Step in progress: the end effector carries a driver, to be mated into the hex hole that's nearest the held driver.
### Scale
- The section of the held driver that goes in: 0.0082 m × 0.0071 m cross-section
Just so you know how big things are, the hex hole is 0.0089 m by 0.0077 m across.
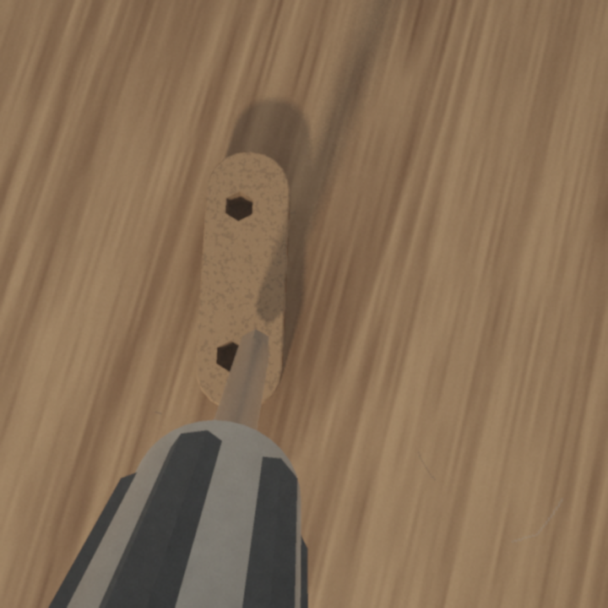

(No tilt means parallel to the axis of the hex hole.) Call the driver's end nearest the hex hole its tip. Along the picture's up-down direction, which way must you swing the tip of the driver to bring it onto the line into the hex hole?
Downward

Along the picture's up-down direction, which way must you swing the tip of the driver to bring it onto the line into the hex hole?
Downward

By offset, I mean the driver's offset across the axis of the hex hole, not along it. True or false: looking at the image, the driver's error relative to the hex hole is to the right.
True

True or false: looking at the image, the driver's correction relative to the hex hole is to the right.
False

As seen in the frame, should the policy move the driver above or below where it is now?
Below
